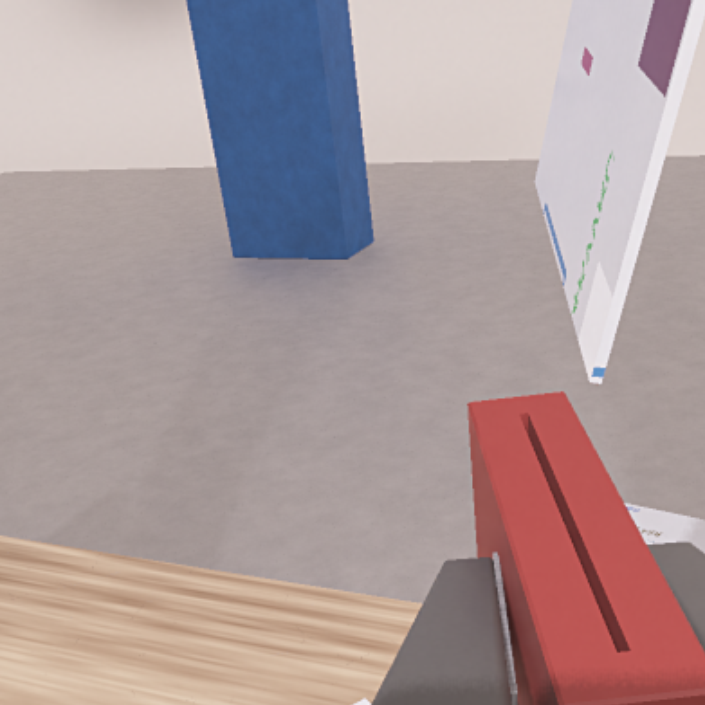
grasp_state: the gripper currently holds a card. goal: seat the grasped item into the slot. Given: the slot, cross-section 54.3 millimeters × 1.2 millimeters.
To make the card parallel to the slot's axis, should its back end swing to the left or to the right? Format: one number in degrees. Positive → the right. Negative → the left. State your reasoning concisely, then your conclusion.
Tip at (560, 262)
20 mm back along its center line: (611, 40)
If it were straight, that would be at (557, 37)
The difference has a component of 54.4 px to the right
At about 11.58 px/mm, that's 54.4 / 11.58 = 4.7 mm
Its back end leans asin(4.7 / 20) = 14° that way, so its tip points to the left
Answer: -14

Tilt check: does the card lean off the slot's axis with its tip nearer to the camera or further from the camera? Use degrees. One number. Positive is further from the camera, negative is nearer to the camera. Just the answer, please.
3

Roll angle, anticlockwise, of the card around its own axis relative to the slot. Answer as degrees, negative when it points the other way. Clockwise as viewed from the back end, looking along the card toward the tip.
-5

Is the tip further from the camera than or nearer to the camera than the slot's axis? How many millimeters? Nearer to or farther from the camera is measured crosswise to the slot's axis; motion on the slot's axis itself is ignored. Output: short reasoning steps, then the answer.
Tip at (560, 262), slot at (563, 507)
Gap along the axis ≈ 28.2 mm
Pushed straight in, it lands at (562, 508)
Its miss has a component of 0.7 px nearer to the camera
Scale that way ≈ 4.31 px/mm
Offset = 0.7 / 4.31 = 0.2 mm
Answer: nearer, 0.2 mm

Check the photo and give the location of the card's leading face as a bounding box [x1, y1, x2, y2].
[535, 186, 598, 378]

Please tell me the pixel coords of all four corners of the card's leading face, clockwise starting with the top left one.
(535, 186), (542, 187), (598, 378), (586, 376)

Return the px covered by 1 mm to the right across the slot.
8.9

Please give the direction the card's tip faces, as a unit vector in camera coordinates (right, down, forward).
[-0.13, 0.80, 0.58]

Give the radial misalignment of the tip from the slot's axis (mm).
0.2 mm
